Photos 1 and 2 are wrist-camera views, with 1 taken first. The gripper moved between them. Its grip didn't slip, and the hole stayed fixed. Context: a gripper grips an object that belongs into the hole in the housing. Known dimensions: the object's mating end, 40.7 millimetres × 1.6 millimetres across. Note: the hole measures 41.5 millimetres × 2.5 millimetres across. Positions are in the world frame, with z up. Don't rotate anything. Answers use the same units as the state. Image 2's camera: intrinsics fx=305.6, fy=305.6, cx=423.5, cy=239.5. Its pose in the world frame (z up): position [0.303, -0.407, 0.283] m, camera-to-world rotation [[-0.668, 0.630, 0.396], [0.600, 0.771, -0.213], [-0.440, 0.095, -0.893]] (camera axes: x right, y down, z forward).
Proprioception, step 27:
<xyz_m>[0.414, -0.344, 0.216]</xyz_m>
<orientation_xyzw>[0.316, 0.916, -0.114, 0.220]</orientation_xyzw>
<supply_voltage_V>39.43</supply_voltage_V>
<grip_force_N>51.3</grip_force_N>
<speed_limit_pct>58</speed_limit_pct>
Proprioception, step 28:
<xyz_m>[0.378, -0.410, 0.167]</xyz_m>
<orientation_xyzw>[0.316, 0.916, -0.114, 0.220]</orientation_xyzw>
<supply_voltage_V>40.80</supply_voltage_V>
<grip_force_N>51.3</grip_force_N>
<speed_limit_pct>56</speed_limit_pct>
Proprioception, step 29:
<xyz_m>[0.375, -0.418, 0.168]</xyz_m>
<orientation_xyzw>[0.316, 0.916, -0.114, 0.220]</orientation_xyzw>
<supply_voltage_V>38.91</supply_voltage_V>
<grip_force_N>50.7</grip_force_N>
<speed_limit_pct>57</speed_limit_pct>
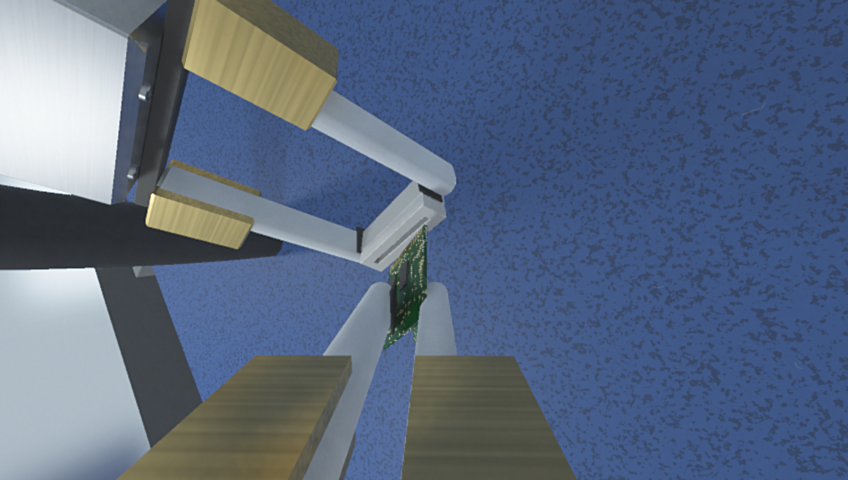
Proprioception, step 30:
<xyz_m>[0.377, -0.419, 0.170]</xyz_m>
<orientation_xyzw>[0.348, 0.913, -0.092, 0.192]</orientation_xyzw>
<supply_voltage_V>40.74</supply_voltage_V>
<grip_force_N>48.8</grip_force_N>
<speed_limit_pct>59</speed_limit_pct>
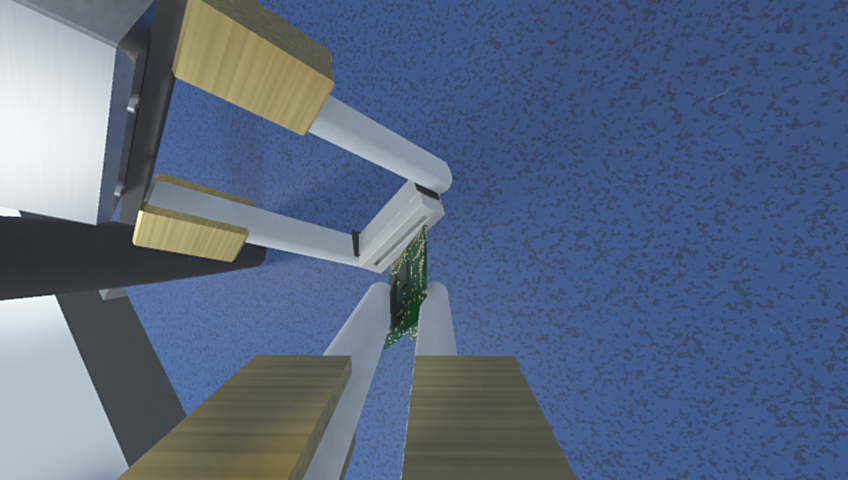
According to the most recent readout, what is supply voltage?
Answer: 40.74 V
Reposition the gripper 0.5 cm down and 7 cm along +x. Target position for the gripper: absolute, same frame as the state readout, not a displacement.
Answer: [0.447, -0.419, 0.165]
